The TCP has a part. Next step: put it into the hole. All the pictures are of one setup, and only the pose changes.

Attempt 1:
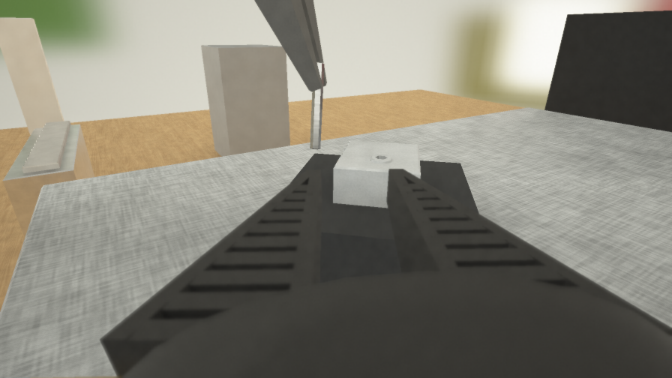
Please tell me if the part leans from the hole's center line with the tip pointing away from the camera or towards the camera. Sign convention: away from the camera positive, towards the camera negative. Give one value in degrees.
-13

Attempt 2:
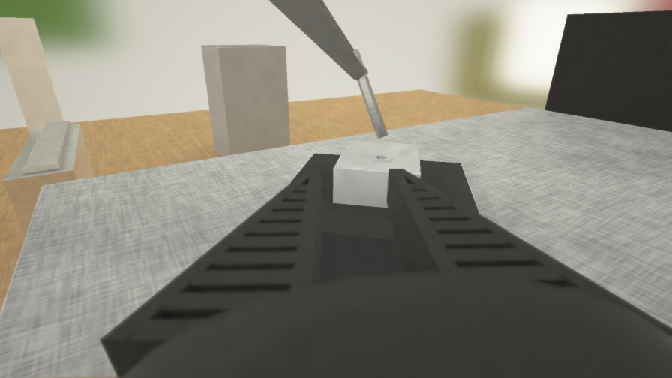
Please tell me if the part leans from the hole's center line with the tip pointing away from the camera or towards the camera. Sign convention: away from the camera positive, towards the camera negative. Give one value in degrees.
-12

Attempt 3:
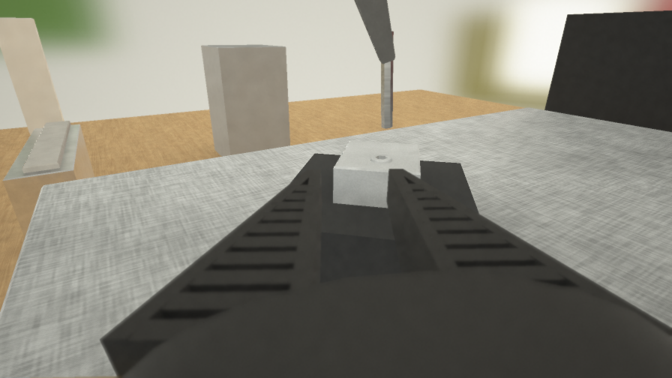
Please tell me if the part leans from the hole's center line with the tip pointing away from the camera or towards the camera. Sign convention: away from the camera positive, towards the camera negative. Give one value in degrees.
0

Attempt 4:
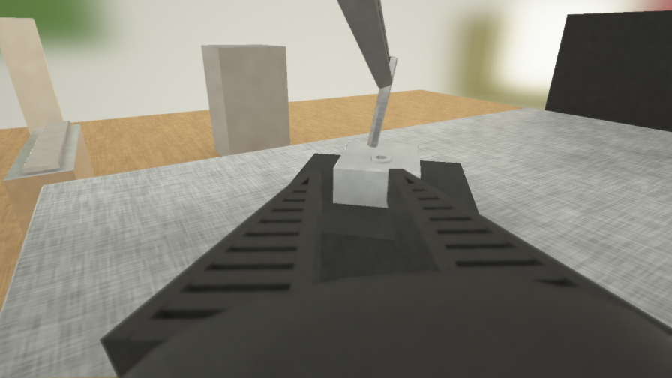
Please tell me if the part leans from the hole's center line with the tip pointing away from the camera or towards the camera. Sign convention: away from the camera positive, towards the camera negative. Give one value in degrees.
3

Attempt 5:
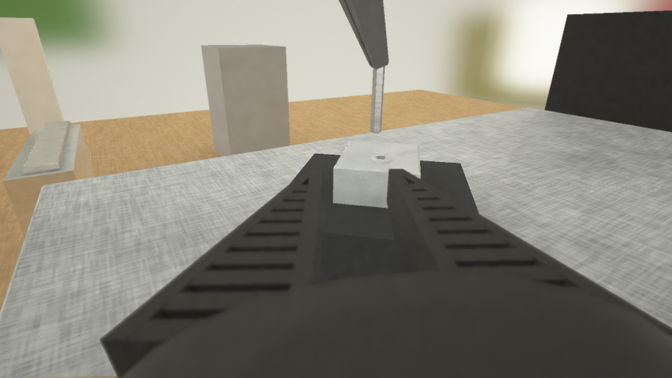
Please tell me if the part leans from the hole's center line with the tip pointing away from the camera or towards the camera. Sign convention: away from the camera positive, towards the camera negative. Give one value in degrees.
0

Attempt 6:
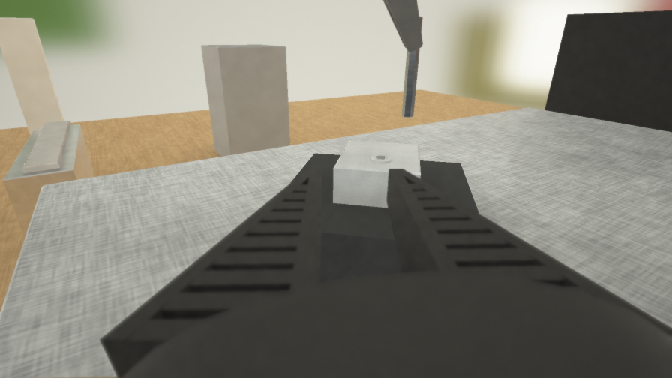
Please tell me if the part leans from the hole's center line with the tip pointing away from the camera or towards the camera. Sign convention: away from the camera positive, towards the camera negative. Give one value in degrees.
0

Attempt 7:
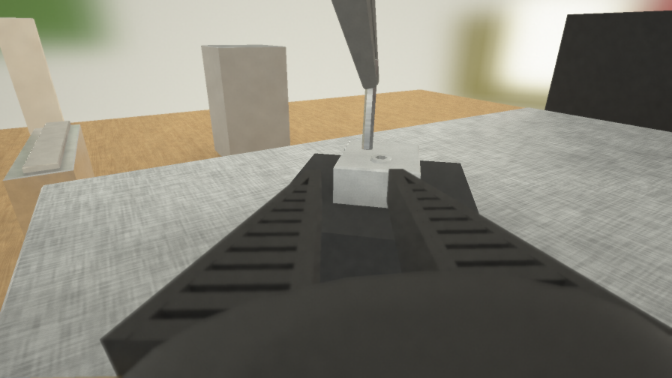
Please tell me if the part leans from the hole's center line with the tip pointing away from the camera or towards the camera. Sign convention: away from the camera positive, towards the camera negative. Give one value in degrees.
-12

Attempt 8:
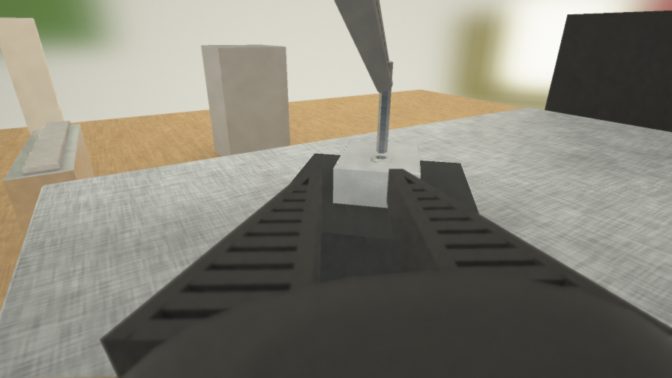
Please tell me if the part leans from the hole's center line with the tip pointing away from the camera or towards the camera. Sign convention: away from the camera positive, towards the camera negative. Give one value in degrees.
0
